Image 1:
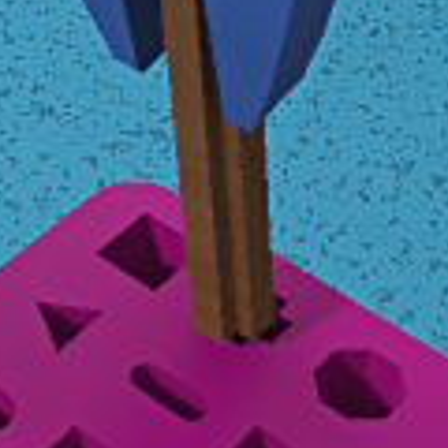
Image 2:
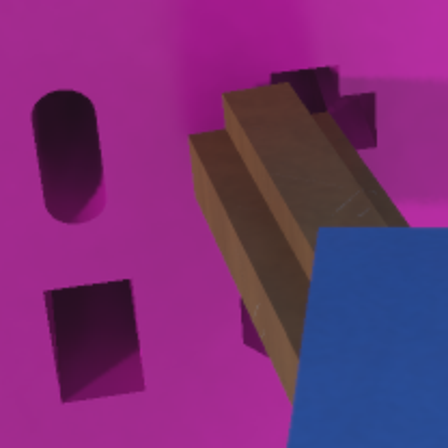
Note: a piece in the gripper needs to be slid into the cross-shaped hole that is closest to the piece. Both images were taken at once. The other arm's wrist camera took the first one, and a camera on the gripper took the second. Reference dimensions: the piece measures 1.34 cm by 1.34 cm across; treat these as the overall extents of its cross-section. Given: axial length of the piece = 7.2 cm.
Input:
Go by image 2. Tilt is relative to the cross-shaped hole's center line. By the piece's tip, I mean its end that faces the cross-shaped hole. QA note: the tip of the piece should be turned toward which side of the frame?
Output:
Right
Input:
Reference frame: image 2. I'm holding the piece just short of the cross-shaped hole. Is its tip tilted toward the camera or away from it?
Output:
Away from the camera.
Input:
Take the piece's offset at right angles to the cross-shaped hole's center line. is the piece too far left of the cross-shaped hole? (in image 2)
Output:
yes
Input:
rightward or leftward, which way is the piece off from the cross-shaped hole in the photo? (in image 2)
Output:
leftward
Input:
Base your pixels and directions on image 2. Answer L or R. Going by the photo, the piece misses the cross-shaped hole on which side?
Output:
L
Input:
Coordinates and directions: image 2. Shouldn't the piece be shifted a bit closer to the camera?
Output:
No
